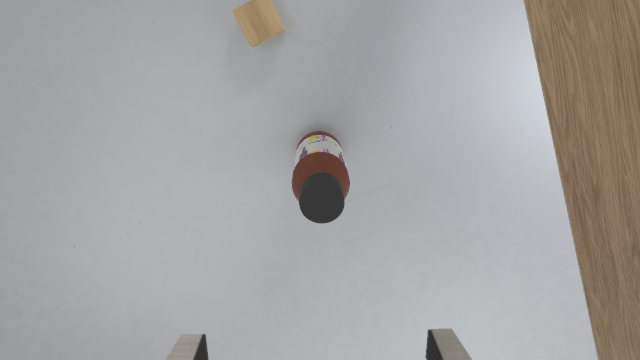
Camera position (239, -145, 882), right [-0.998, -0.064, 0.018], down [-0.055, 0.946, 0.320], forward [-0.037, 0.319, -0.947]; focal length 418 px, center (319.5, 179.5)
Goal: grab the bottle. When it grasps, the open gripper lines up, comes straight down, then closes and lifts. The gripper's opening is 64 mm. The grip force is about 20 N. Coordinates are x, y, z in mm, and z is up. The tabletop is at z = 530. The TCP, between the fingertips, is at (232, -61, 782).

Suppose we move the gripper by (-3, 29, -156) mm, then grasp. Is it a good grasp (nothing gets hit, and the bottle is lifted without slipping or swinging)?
No
